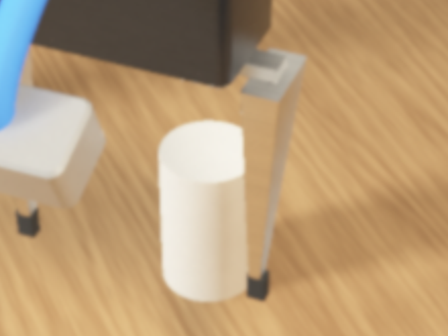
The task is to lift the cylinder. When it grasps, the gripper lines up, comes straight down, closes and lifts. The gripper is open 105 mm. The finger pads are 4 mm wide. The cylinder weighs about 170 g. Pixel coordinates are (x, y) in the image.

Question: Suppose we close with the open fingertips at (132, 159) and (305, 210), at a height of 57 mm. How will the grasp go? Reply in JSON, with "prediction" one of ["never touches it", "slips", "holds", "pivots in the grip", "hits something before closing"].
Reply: {"prediction": "holds"}
